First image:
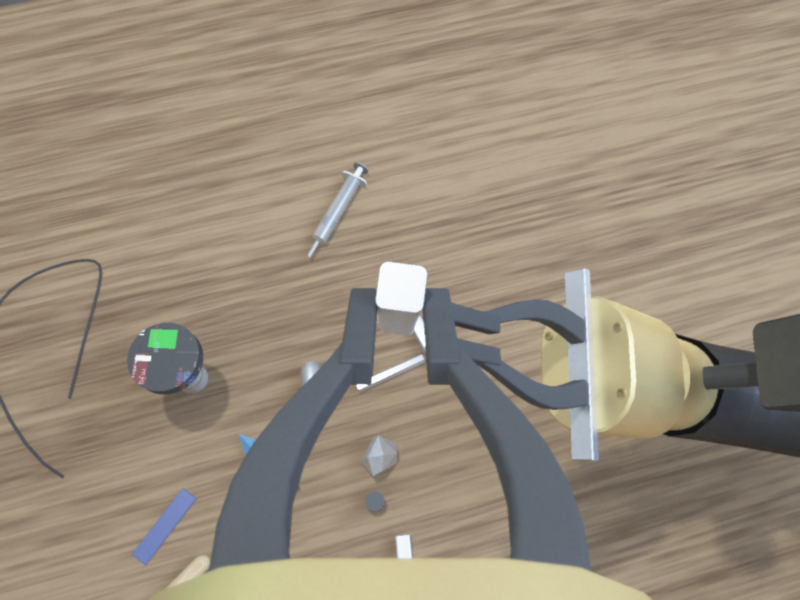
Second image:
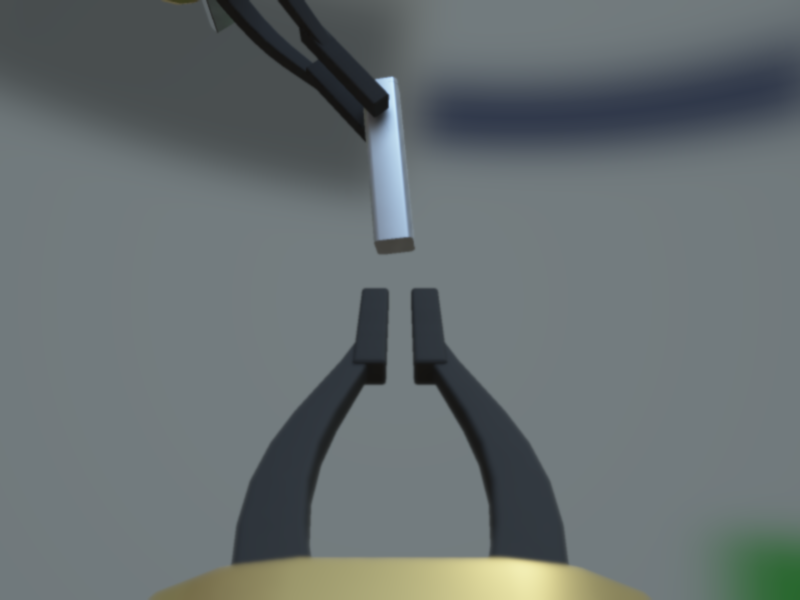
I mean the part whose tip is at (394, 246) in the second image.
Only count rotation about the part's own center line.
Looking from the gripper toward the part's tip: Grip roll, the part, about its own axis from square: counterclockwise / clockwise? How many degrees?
Clockwise, 7°

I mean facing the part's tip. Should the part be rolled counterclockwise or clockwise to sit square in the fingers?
Clockwise

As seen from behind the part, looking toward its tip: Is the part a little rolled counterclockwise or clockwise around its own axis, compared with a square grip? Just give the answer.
Clockwise

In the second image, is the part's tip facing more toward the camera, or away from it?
Toward
